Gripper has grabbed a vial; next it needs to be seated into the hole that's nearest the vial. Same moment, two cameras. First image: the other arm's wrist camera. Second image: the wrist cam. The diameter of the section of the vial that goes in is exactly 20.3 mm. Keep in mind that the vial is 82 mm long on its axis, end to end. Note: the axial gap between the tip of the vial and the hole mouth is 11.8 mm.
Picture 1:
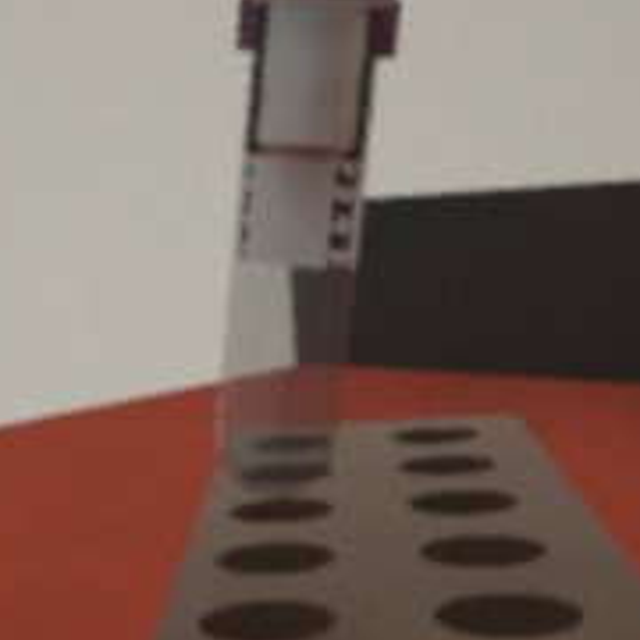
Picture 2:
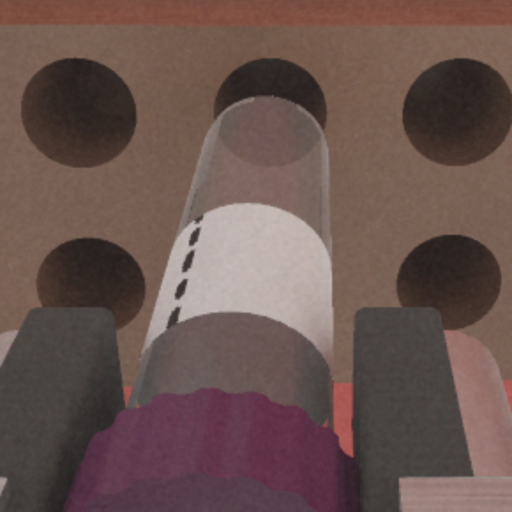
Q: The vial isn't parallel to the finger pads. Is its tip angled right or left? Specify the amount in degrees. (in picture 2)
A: 0°
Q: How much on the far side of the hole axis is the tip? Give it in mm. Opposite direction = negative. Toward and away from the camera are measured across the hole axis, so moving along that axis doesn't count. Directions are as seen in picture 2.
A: -0.1
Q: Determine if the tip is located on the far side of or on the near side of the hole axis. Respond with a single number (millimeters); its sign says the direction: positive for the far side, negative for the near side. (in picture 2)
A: -0.1
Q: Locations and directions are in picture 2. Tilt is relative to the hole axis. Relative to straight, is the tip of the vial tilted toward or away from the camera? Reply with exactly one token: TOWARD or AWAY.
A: TOWARD
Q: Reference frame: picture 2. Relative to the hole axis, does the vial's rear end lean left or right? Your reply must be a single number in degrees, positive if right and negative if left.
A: -1
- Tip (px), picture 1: (270, 492)
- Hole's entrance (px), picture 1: (274, 558)
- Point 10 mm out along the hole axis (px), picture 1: (271, 502)
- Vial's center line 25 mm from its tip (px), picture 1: (284, 351)
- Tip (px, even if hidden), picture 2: (269, 131)
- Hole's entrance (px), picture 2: (270, 113)
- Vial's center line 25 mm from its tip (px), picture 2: (258, 208)
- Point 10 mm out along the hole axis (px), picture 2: (269, 129)
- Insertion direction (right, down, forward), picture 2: [-0.04, -0.26, 0.97]
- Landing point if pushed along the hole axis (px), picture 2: (270, 112)
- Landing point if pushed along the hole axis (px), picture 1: (274, 557)
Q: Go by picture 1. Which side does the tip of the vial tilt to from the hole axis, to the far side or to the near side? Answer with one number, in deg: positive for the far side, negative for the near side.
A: 3
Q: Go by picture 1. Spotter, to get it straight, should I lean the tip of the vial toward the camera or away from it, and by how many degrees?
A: Toward the camera, 3°
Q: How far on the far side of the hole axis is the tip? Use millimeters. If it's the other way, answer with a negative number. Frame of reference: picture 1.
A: 0.0
